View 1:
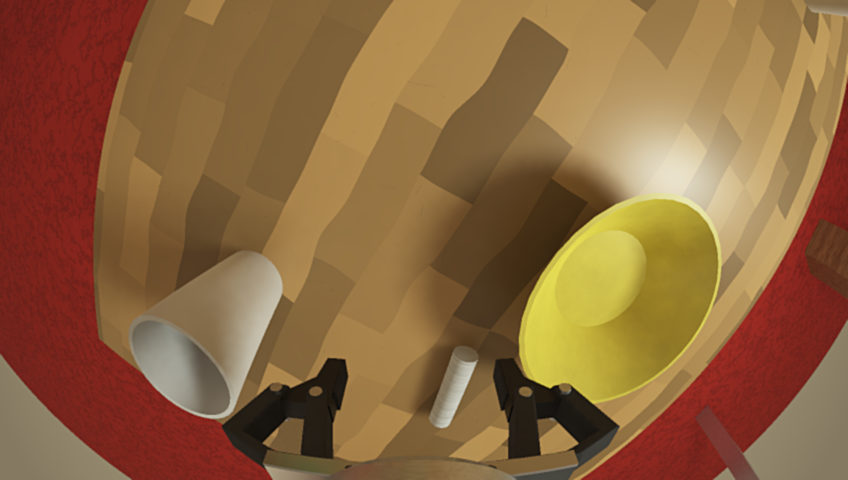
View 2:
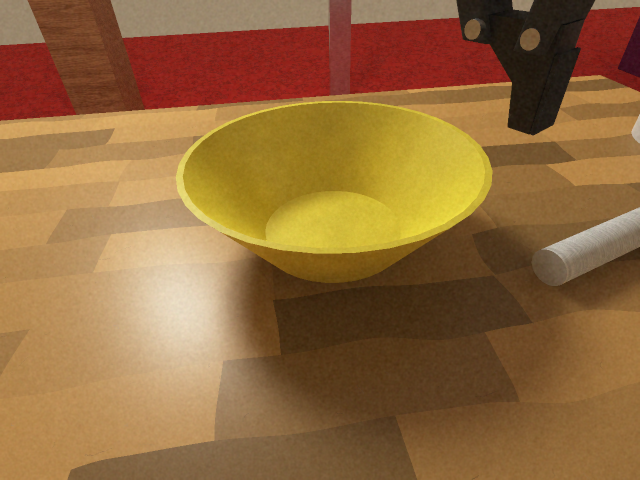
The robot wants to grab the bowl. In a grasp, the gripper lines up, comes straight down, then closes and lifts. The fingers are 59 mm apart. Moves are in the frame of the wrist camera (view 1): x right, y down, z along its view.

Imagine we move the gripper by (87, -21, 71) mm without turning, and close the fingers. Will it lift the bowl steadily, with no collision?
No.

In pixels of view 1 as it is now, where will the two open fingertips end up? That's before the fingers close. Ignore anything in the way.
(517, 289) and (600, 286)

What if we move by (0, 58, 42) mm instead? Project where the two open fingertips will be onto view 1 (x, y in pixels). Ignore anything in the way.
(369, 432) and (473, 432)

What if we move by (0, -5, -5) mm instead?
(343, 359) and (497, 359)

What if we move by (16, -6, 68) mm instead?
(398, 315) and (497, 314)

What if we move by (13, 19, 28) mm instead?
(387, 383) and (506, 380)

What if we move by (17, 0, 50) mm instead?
(398, 335) and (506, 333)

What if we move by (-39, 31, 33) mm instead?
(294, 392) and (402, 400)

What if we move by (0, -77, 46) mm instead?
(364, 190) and (477, 190)

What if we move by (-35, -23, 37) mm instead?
(296, 293) and (409, 296)
